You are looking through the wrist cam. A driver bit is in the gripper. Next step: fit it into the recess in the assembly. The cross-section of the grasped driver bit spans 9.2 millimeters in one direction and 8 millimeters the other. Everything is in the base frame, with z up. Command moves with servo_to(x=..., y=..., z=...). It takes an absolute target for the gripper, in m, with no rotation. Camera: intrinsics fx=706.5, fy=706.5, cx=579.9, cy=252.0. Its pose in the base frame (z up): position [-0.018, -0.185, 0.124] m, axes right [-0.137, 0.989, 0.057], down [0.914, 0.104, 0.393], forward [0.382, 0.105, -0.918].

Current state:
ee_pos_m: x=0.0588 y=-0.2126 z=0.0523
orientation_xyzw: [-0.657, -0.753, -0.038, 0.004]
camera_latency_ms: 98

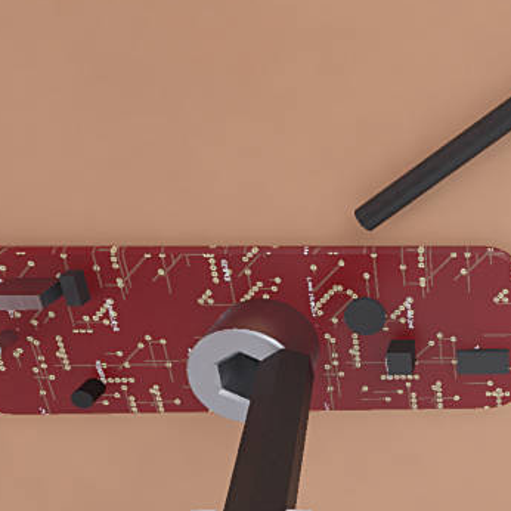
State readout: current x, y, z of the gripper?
x=0.0588 y=-0.2126 z=0.0523
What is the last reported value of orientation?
[-0.657, -0.753, -0.038, 0.004]
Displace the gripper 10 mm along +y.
servo_to(x=0.0588, y=-0.2026, z=0.0523)
